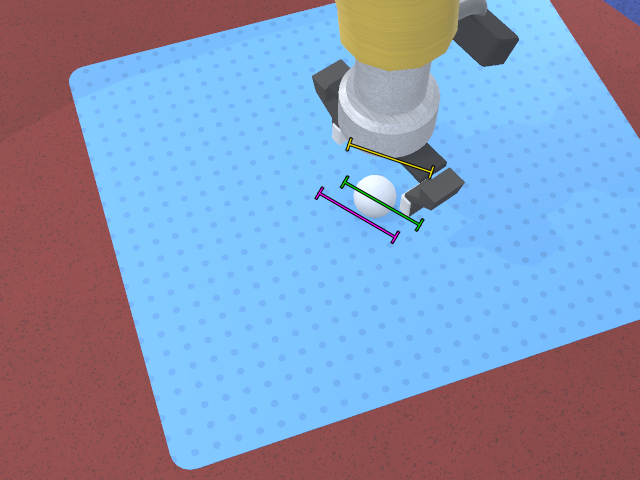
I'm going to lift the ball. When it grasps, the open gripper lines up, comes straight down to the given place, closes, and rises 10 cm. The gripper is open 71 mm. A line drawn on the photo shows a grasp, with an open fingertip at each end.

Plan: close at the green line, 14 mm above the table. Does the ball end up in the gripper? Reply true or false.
true
